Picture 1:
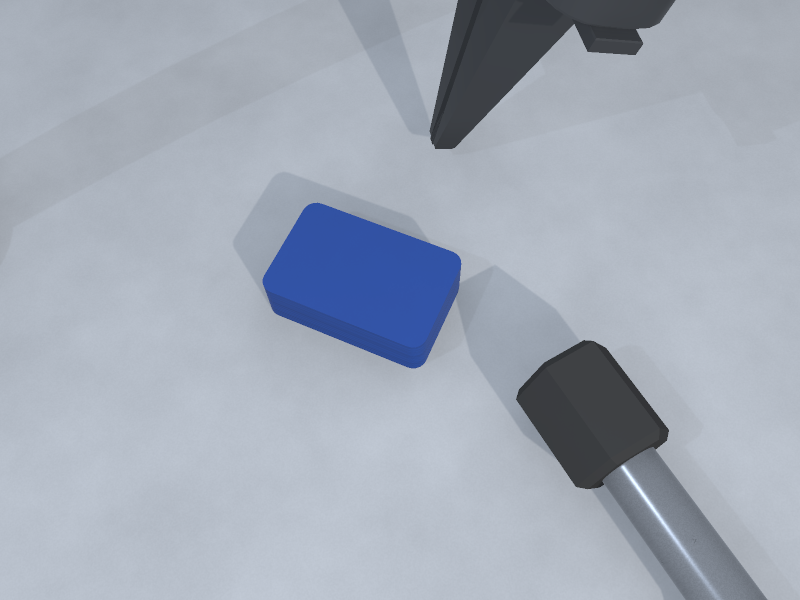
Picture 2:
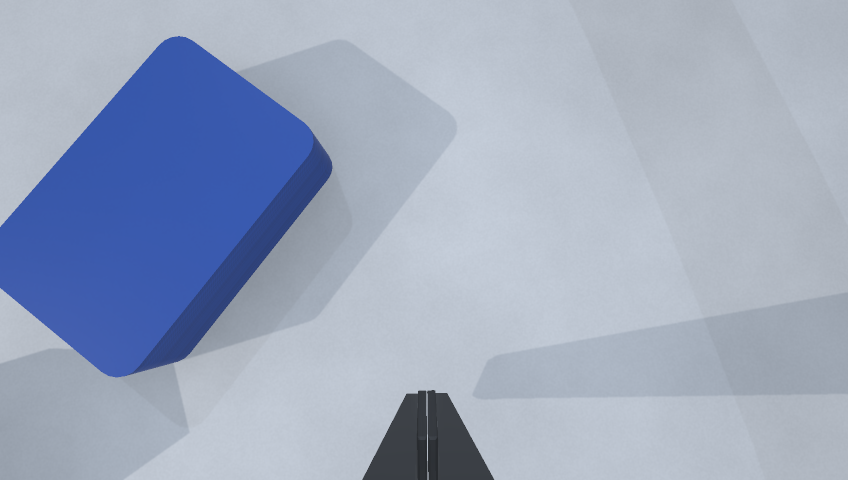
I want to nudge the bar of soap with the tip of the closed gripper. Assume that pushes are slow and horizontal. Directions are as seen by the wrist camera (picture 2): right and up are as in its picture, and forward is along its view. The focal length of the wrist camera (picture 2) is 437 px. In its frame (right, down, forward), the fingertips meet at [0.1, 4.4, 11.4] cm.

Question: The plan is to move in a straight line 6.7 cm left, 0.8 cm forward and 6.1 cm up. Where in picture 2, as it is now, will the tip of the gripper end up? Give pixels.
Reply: [188, 179]

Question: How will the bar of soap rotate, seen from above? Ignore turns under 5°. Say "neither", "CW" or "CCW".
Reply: CCW

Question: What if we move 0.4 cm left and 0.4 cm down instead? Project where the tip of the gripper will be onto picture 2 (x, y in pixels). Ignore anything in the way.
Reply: [410, 425]

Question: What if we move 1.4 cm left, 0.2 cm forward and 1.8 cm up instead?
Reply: [374, 336]
